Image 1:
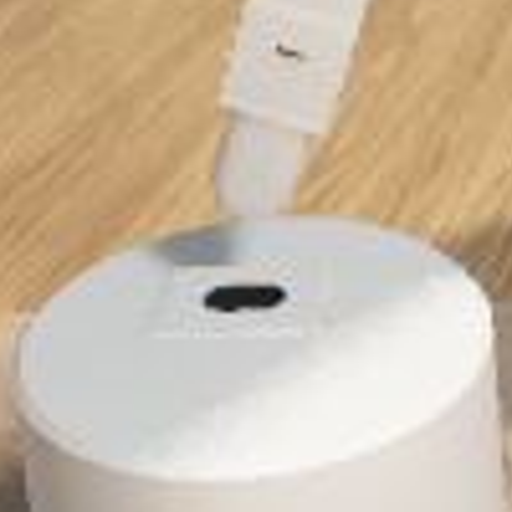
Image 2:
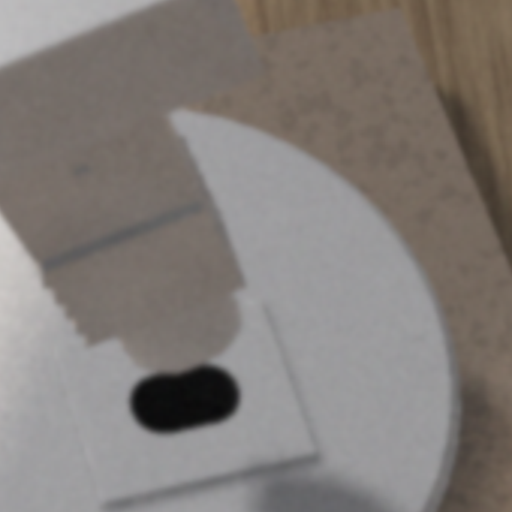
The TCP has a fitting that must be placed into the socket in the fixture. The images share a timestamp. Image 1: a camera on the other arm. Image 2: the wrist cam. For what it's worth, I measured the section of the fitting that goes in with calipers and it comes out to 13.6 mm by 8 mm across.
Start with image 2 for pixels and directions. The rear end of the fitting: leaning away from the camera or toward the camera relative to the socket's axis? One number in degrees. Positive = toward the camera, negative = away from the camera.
11

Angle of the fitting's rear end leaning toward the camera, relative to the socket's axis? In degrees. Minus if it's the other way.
11

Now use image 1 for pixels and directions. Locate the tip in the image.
[244, 207]

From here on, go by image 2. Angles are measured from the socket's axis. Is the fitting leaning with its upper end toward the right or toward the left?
Its upper end is leaning toward the left.

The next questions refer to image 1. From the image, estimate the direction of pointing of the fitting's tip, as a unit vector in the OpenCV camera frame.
[-0.27, 0.91, 0.32]

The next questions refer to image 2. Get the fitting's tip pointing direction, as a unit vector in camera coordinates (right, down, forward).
[0.29, 0.34, 0.90]

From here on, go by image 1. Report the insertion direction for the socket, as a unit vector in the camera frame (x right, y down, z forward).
[0.09, 0.96, 0.26]

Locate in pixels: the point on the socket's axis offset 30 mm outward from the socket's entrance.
[224, 126]

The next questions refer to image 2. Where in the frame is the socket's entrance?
[185, 398]

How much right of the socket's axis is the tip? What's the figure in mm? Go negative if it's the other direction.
-1

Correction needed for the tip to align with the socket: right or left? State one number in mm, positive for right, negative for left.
1

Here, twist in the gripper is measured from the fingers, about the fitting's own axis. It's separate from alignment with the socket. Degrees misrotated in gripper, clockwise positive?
+22°

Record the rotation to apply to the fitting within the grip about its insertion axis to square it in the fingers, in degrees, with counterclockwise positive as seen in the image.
+22°

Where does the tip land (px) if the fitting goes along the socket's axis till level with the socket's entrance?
[172, 402]

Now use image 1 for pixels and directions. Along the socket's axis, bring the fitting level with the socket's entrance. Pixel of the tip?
[254, 297]

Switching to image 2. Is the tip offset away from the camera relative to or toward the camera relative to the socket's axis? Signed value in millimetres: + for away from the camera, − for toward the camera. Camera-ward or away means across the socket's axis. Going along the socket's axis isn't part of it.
-1

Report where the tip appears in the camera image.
[191, 343]

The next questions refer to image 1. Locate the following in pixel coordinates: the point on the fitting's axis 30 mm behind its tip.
[294, 41]

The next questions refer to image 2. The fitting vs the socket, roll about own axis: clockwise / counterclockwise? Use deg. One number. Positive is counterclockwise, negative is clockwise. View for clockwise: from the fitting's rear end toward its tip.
0

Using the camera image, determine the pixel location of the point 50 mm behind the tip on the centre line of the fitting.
[72, 142]

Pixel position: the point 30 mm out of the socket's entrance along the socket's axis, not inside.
[224, 278]

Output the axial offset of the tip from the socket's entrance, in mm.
16 mm

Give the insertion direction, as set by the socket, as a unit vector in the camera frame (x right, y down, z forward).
[-0.07, 0.43, 0.90]

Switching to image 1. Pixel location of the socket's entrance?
[244, 297]
